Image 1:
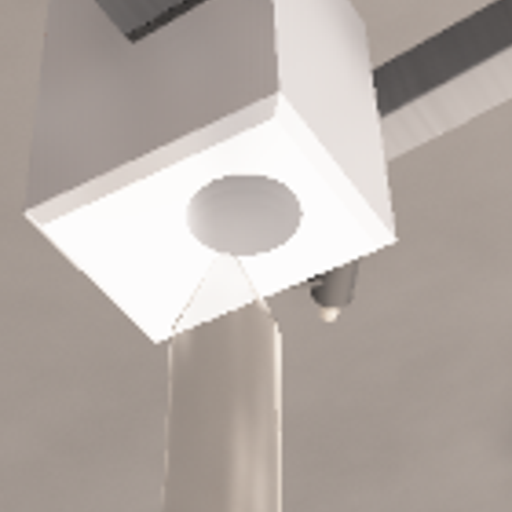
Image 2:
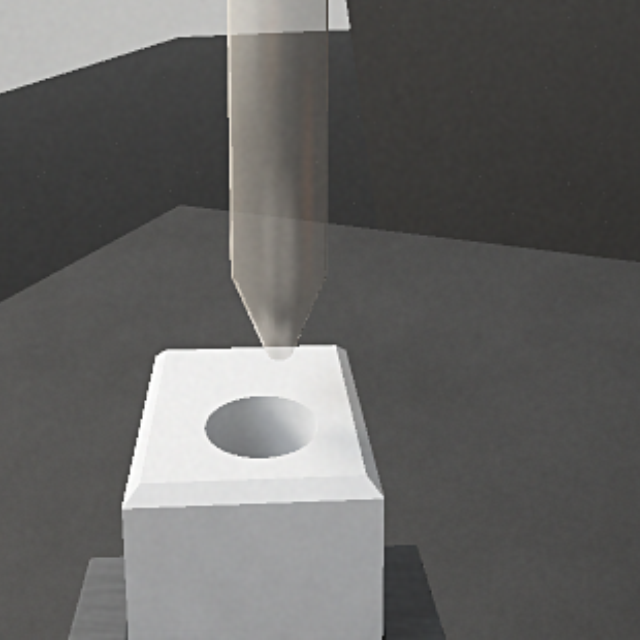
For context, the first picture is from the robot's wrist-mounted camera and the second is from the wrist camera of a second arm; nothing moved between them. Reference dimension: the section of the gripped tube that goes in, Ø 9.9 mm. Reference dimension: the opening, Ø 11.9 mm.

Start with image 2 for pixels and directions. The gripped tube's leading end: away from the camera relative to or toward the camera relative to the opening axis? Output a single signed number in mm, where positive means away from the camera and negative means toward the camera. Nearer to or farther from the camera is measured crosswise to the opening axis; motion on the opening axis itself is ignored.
1.1
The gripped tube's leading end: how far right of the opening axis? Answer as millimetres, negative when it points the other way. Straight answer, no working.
2.0
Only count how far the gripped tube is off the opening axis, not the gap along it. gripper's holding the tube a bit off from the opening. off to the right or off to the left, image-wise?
to the right
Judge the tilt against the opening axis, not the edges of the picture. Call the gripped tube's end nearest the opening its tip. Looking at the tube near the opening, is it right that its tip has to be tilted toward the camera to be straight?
No
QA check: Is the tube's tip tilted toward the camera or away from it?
The tip is tilted 2° toward the camera.
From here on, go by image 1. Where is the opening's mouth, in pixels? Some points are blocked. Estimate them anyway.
(244, 215)
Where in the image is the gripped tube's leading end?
(226, 261)
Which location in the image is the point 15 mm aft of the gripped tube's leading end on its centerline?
(224, 386)
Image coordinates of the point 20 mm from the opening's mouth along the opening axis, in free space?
(250, 372)
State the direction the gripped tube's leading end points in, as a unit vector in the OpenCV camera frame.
[0.00, -0.67, 0.74]
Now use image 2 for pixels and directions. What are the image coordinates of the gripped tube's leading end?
(279, 354)
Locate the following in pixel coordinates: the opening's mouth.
(261, 425)
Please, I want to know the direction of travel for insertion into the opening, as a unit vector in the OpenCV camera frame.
[0.01, 0.98, 0.19]
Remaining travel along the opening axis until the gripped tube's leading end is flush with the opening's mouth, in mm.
7.3 mm
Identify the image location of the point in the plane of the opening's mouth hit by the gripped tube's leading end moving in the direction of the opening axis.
(280, 419)
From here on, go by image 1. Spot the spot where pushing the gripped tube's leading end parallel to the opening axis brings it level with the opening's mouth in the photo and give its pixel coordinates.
(225, 207)
